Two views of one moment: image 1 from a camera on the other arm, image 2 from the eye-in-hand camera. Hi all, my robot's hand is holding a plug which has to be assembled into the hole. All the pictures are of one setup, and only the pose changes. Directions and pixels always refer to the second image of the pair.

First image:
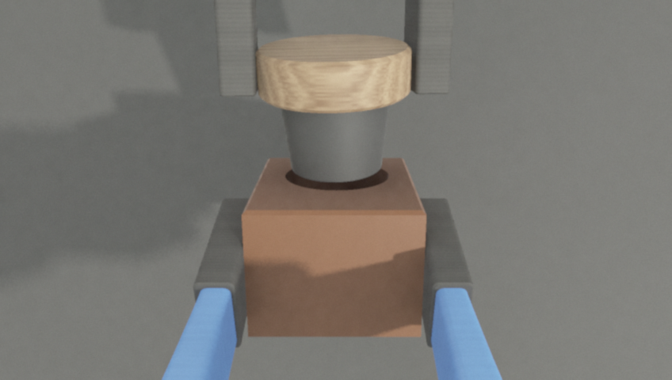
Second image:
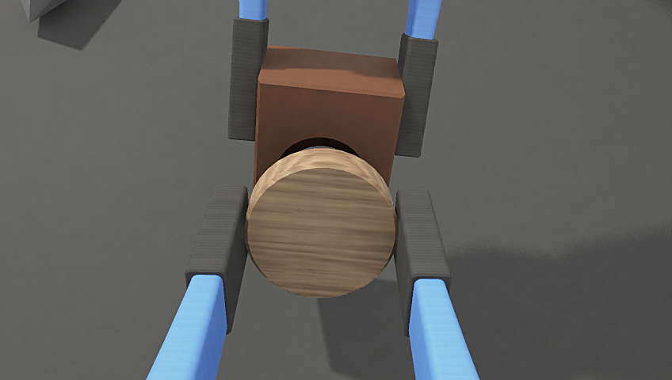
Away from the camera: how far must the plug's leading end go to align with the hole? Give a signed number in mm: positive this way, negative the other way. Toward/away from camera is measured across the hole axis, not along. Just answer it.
-0.1
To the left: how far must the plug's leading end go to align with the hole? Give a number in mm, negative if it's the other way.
0.1
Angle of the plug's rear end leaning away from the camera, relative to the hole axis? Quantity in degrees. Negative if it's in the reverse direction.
-6.5
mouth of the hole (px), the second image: (320, 178)
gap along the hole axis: 3.3 mm

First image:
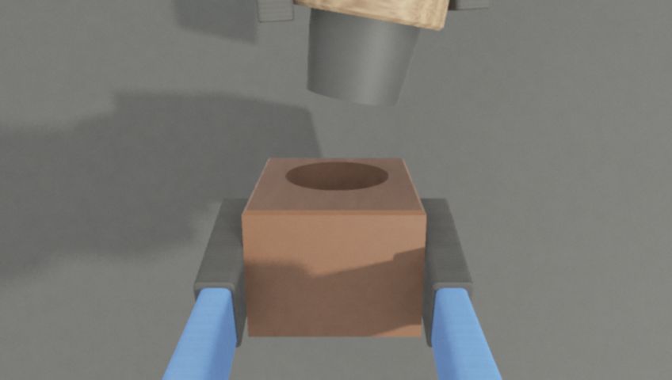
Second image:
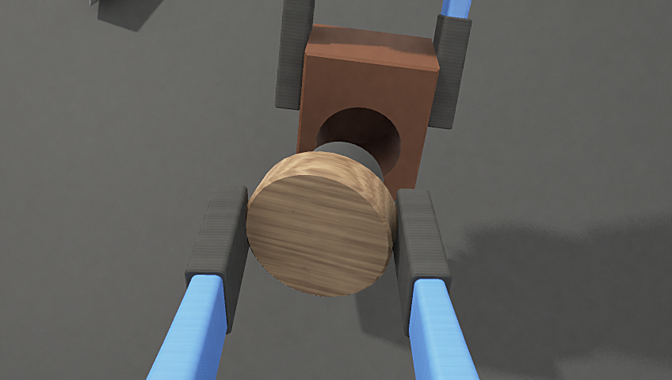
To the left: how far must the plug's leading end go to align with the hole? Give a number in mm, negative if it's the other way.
-4.5
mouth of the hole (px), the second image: (358, 146)
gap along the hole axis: 24.3 mm
